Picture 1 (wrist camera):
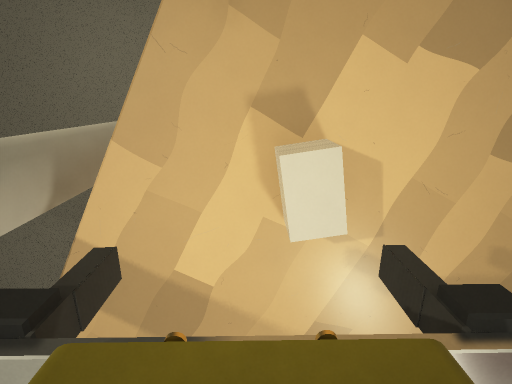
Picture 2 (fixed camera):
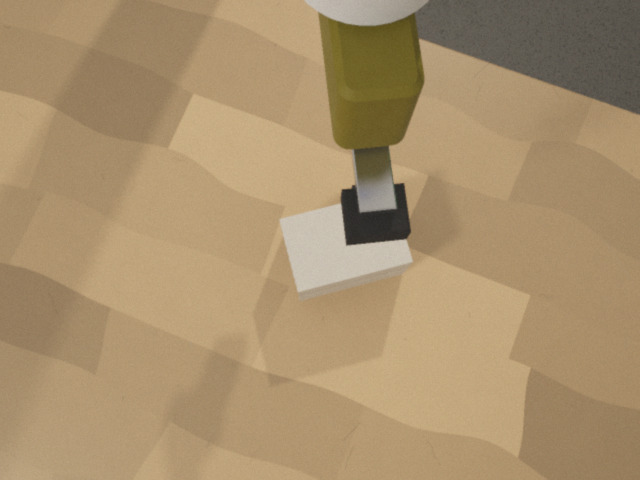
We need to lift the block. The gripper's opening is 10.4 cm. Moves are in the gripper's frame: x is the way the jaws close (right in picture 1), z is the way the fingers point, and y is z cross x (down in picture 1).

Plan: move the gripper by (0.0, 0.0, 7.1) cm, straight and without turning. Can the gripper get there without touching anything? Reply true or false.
true

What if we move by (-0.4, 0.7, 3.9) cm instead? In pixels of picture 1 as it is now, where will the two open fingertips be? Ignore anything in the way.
(146, 236) and (340, 234)

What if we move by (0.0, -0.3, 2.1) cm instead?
(138, 231) and (362, 230)

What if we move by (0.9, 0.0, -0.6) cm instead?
(136, 271) and (410, 269)

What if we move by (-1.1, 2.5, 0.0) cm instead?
(101, 315) and (346, 313)

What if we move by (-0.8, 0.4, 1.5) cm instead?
(117, 251) and (347, 250)

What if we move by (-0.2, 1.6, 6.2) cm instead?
(162, 233) and (330, 231)

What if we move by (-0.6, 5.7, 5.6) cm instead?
(160, 295) and (322, 293)

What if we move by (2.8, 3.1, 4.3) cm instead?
(208, 270) and (389, 269)
